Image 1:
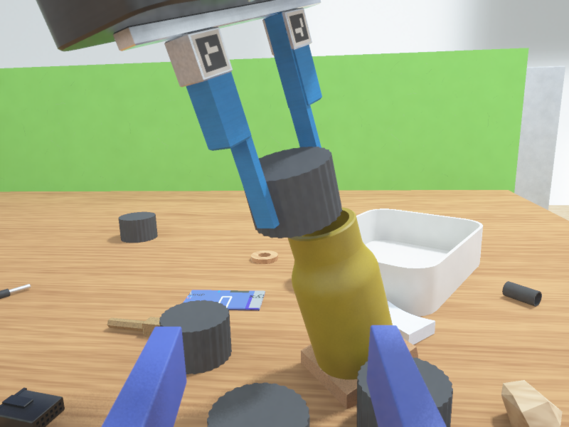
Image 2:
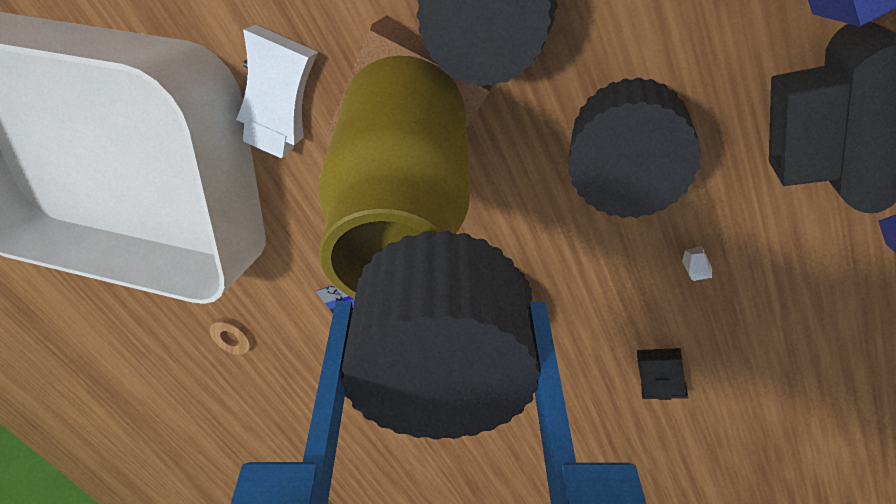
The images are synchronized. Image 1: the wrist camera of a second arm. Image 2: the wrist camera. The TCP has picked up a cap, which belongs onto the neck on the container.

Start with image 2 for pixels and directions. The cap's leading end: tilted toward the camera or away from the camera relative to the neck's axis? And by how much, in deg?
Away, 4°
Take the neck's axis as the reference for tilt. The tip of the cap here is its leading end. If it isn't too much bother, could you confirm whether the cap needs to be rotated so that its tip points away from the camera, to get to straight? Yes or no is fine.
No
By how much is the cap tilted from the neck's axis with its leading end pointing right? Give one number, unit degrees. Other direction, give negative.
0
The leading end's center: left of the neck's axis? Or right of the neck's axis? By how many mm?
Right, 15.4 mm
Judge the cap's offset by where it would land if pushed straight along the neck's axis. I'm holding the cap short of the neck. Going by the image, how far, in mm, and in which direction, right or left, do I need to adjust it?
15.4 mm, left
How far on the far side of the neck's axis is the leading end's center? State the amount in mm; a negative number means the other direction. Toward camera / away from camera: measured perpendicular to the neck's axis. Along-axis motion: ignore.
0.0
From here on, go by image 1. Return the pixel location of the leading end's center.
(297, 216)
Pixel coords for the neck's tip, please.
(320, 222)
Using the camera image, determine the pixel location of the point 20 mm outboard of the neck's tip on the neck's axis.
(310, 188)
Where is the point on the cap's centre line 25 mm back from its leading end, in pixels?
(286, 169)
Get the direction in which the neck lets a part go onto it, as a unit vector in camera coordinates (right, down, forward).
[0.28, 0.89, 0.35]
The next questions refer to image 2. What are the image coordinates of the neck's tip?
(387, 264)
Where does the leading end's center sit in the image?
(440, 297)
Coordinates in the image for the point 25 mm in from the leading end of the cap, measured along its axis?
(440, 371)
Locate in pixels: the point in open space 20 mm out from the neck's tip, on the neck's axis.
(380, 318)
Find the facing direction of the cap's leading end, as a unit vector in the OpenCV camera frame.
[-0.01, -0.63, 0.78]
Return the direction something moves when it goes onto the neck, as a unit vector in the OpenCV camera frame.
[0.00, -0.68, 0.73]
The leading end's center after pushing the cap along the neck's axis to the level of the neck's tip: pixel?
(440, 267)
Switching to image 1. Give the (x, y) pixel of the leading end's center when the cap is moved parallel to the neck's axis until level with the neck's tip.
(303, 236)
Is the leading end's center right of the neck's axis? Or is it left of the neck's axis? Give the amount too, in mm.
Left, 10.3 mm
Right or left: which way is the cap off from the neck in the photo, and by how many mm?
Left, 10.3 mm
